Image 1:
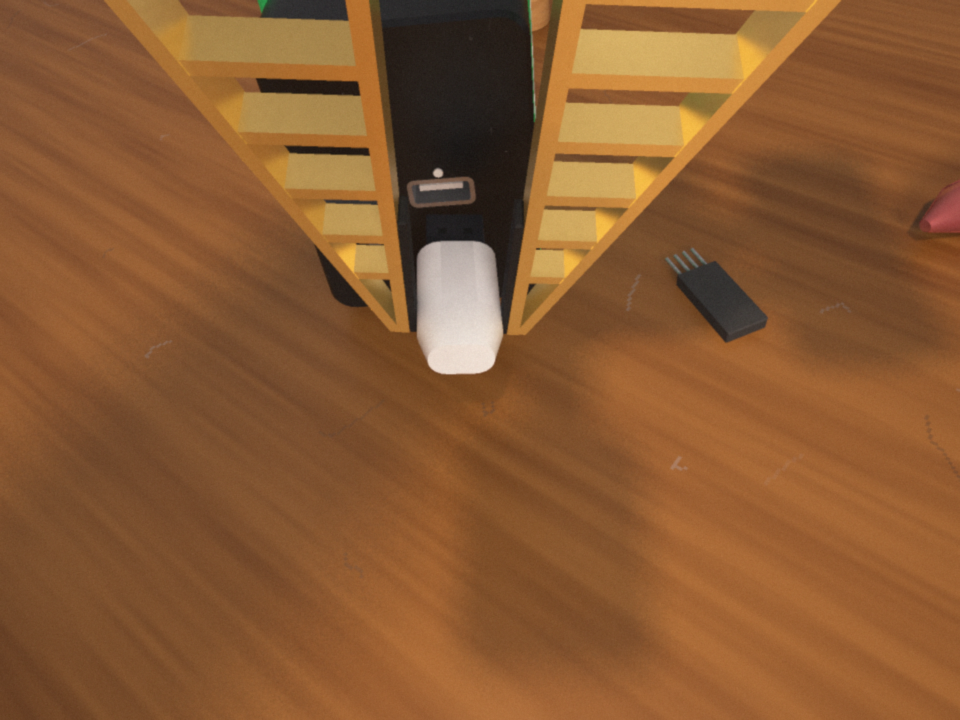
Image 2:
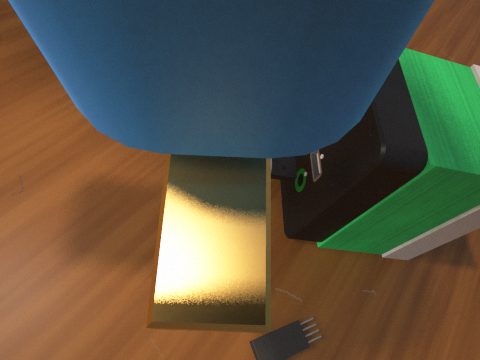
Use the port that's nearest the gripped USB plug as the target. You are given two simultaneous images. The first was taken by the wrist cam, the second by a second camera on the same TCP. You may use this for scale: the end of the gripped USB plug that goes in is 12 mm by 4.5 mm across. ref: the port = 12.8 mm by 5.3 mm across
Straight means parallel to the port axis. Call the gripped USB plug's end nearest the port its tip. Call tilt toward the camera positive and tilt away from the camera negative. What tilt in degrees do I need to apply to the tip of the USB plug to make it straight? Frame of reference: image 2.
+3°
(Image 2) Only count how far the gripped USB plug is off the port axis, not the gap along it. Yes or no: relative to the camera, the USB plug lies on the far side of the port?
No
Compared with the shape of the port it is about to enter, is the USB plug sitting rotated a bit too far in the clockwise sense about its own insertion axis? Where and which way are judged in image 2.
Yes
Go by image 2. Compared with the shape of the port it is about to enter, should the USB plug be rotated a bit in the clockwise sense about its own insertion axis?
No
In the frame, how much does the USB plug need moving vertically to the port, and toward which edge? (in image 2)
2.5 mm, toward the top edge
